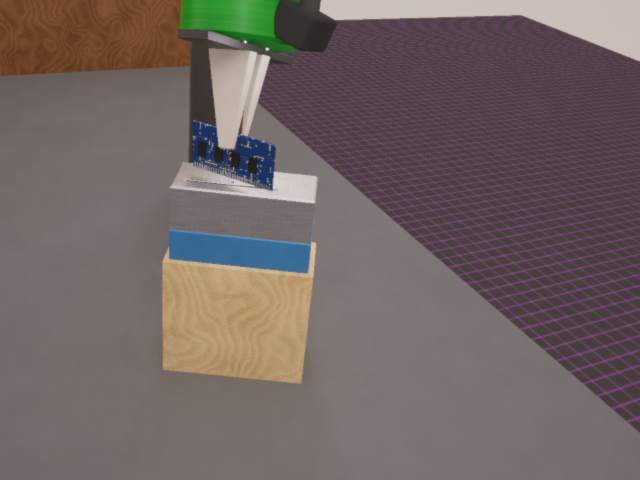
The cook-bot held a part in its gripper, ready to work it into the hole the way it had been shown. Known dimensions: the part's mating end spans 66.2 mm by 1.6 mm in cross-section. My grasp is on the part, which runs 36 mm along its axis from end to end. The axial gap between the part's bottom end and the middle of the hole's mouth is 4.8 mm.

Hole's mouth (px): (231,184)
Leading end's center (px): (232,178)
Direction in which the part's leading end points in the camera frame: [-0.10, 0.84, 0.54]
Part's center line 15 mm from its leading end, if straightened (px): (233,159)
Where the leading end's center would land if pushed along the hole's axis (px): (231,184)
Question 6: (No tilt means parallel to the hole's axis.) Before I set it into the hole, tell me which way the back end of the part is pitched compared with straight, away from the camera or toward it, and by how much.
Toward the camera by 3°
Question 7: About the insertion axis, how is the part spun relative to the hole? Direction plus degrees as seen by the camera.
CW 23°
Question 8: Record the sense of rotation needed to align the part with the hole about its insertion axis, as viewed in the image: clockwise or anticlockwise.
anticlockwise
